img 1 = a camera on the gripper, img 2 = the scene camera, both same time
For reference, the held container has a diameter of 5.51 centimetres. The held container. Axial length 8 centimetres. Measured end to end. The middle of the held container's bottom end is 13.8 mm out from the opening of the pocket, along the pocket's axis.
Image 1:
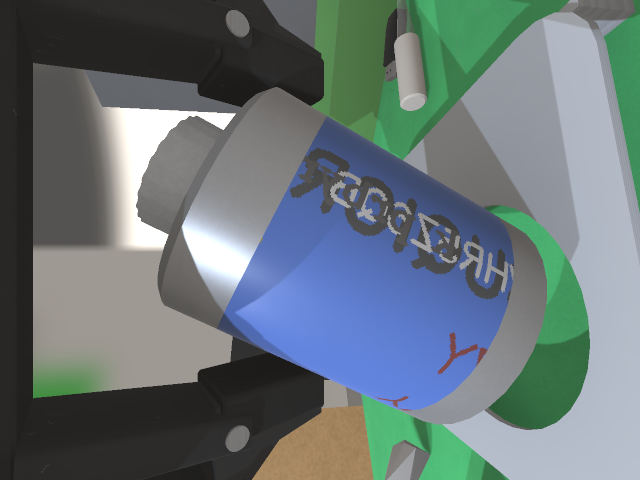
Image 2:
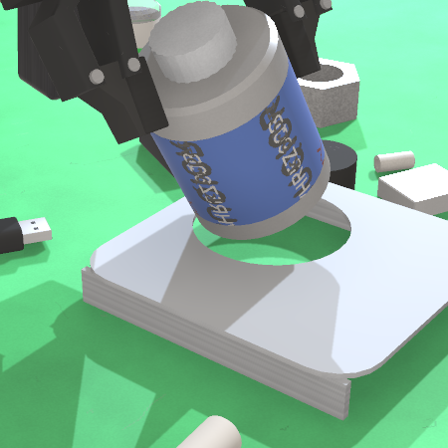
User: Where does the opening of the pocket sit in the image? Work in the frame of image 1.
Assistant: [486, 308]

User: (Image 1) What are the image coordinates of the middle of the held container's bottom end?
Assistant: [453, 315]

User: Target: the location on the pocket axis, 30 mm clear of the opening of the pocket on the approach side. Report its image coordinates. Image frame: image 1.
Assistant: [389, 311]

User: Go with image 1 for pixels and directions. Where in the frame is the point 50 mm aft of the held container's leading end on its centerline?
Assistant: [290, 230]

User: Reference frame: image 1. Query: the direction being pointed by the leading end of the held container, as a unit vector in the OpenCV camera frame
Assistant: [0.88, 0.46, 0.15]

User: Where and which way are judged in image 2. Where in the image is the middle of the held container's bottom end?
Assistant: [262, 187]

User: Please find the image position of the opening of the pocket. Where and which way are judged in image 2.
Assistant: [271, 224]

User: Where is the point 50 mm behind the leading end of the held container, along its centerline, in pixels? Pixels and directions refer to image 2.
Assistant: [217, 93]

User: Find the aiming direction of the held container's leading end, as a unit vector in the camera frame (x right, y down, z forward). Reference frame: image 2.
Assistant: [0.38, 0.61, 0.69]

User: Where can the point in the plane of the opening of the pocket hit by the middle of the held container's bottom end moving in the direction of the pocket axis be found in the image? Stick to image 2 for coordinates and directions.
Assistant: [261, 219]

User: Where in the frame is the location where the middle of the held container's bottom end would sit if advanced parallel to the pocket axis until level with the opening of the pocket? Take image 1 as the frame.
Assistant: [500, 313]

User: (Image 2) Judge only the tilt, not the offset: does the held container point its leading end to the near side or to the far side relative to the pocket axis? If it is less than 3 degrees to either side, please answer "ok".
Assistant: far side

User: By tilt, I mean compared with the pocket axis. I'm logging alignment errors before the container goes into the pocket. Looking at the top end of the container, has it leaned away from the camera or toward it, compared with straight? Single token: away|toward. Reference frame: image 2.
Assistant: toward

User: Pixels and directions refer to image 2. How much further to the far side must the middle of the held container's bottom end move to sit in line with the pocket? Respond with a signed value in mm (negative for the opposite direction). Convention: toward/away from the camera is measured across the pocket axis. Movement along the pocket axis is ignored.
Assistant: -4.0

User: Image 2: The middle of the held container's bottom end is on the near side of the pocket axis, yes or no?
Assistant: no
